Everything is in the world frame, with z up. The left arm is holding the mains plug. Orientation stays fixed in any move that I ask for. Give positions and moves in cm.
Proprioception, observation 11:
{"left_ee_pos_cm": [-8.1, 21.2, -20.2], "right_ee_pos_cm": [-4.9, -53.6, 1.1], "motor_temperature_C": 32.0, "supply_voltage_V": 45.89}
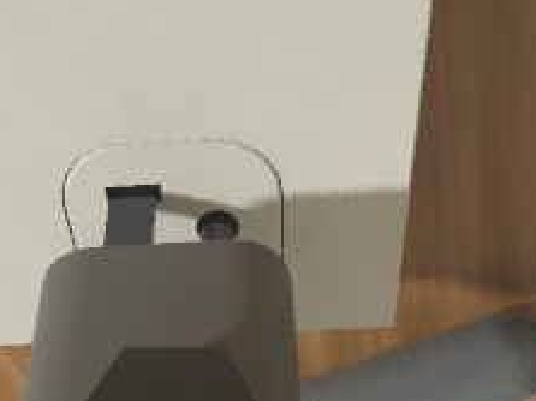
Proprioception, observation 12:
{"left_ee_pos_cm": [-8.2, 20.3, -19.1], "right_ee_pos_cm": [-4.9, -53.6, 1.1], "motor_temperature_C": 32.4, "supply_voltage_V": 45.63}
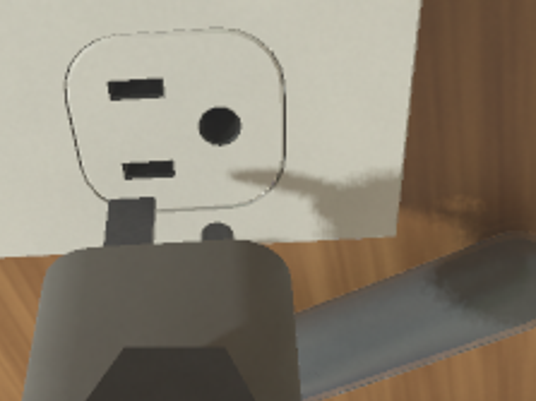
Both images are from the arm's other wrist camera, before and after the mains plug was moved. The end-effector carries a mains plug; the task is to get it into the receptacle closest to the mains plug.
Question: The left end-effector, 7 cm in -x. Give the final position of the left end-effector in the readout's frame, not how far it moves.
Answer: [-15.2, 20.3, -19.1]
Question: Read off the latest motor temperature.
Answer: 32.4 C
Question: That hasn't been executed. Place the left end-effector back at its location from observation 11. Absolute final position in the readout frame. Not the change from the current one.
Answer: [-8.1, 21.2, -20.2]
